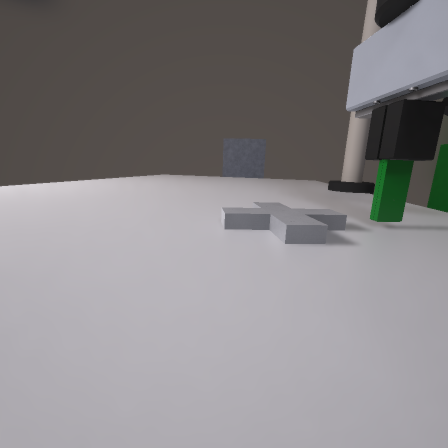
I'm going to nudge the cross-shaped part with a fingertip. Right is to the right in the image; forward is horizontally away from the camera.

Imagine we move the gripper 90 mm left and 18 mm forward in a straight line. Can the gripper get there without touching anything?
No.
